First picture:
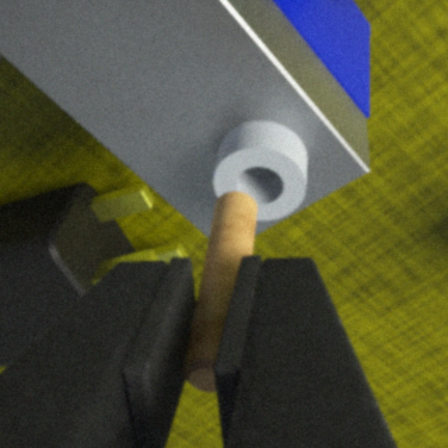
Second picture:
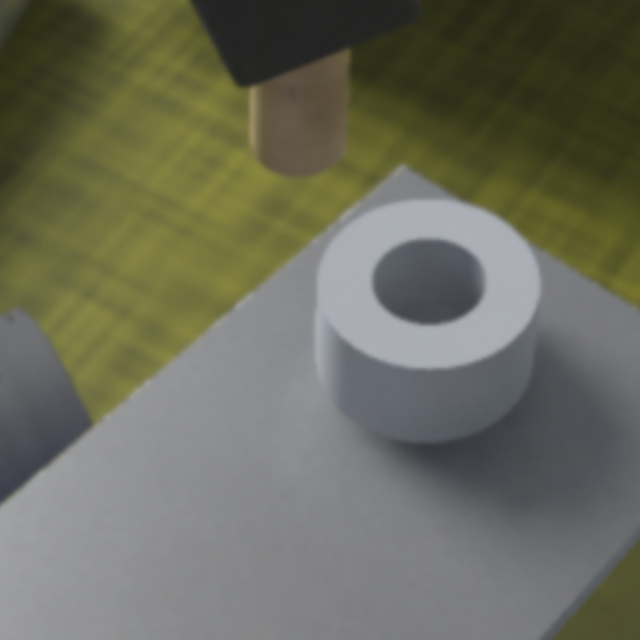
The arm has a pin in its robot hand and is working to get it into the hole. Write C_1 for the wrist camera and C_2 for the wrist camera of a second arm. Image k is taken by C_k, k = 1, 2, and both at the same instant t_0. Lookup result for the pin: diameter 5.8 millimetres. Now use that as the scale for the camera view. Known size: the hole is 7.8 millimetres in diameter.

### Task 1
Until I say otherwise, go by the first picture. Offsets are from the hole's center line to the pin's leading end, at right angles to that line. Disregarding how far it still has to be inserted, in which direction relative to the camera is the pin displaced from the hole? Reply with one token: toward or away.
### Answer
toward

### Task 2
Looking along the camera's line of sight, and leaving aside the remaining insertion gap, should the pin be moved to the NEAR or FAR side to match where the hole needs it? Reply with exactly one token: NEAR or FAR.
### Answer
FAR

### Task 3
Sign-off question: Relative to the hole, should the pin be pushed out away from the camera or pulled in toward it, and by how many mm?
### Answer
Out away from the camera, 8.9 mm

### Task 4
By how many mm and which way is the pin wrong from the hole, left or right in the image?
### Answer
3.0 mm left

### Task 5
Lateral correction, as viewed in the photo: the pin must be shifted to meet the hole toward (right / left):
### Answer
Right
